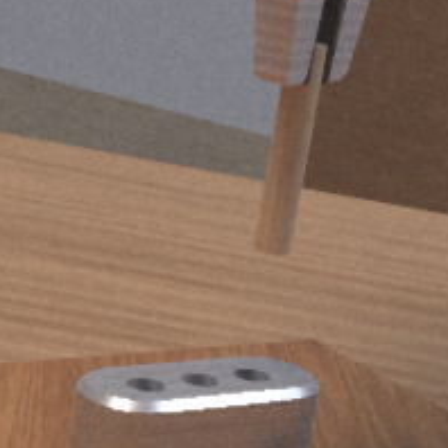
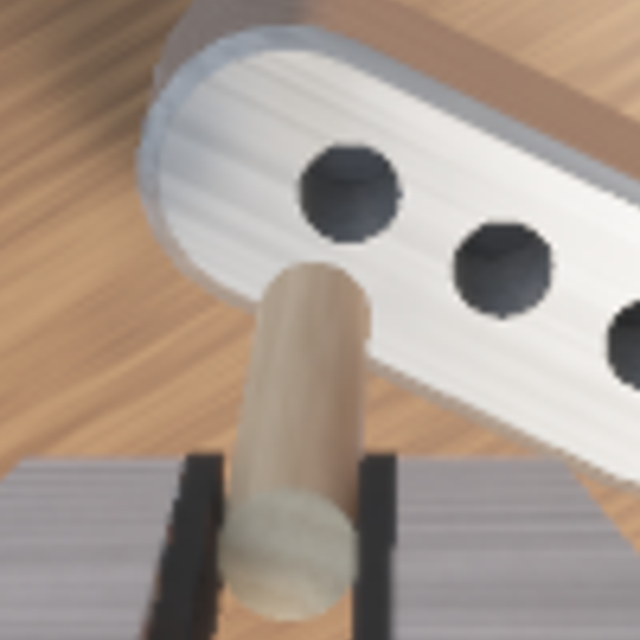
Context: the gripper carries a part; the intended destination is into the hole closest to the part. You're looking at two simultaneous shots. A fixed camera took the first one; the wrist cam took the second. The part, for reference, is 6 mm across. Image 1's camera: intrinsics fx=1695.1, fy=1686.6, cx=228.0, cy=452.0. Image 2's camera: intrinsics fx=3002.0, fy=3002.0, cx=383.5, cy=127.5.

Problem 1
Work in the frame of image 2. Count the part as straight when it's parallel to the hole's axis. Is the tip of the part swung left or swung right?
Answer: It's swung right.

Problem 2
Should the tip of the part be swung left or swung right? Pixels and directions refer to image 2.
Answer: It should be swung left.

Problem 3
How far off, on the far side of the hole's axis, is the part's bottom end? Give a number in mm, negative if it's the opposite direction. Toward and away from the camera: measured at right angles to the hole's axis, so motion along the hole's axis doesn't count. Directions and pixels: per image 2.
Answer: +1.0

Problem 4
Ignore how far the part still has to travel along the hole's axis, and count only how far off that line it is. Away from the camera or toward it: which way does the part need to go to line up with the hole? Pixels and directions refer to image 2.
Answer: toward

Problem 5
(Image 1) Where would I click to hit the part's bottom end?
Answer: [271, 250]

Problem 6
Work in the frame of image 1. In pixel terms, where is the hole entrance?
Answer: [251, 375]

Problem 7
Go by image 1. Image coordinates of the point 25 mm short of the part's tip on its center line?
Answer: [299, 94]

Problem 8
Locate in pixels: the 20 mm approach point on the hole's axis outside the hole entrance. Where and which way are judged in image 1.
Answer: [270, 257]

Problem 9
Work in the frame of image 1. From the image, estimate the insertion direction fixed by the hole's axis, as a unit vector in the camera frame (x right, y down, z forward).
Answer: [-0.14, 0.92, 0.36]

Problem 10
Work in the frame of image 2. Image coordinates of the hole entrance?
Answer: [349, 193]

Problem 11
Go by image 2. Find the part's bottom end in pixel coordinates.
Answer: [314, 316]

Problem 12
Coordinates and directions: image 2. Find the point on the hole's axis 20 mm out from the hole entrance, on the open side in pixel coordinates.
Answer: [354, 294]

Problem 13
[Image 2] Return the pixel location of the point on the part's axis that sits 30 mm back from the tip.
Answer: [290, 527]

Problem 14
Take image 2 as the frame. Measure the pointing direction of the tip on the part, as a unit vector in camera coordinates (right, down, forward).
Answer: [0.01, -0.24, 0.97]

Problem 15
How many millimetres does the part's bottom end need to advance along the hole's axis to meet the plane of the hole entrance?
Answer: 20.6 mm

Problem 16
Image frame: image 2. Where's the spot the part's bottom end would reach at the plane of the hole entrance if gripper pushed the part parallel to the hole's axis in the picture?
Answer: [313, 210]

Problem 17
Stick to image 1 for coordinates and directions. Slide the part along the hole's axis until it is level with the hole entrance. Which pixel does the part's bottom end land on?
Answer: [252, 370]
